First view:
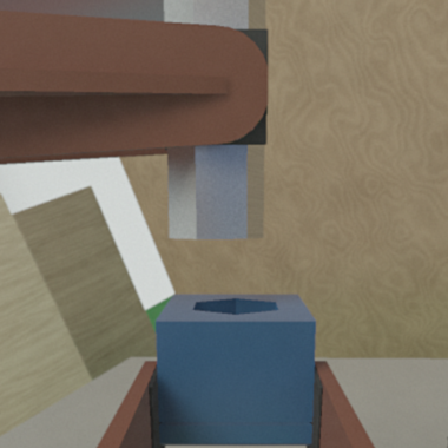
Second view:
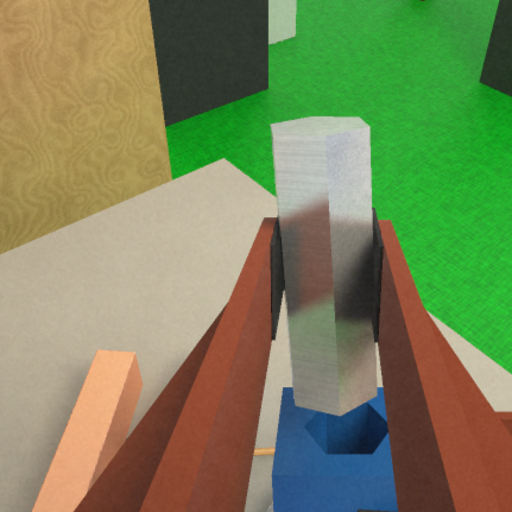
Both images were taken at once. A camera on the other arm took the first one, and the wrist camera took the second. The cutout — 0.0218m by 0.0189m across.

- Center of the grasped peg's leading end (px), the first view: [216, 238]
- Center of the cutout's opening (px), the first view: [235, 305]
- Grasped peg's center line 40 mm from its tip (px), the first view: [215, 46]
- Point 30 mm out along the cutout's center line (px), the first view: [235, 168]
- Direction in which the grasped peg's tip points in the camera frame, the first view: [0.00, 0.98, 0.21]
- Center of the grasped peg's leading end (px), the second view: [333, 386]
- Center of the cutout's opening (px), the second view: [348, 426]
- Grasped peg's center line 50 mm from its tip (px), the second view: [321, 180]
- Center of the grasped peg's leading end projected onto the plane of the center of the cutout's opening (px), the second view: [333, 438]
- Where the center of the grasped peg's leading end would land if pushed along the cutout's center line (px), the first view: [217, 303]

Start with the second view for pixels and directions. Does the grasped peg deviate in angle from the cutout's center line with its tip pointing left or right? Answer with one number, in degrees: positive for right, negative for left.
2

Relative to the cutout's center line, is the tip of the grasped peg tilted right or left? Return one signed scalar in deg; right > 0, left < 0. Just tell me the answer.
2

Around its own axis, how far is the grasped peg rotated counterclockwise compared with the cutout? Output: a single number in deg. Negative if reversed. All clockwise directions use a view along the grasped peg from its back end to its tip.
-22

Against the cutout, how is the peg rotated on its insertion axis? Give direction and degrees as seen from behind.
Clockwise 22°

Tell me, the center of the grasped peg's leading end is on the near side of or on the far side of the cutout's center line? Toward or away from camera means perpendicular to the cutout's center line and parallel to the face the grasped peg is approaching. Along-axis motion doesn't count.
Near side

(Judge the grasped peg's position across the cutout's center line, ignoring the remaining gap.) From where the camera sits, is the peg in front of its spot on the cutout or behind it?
in front

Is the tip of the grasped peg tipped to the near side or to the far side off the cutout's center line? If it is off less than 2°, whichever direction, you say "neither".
neither

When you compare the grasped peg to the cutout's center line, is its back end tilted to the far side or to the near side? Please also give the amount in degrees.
0°

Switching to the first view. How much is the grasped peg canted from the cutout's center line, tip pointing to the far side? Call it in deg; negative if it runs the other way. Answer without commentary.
-2

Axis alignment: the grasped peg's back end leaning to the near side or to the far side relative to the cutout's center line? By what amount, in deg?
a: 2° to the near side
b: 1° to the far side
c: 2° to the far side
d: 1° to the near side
c

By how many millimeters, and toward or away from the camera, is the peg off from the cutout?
4 mm away from the camera.
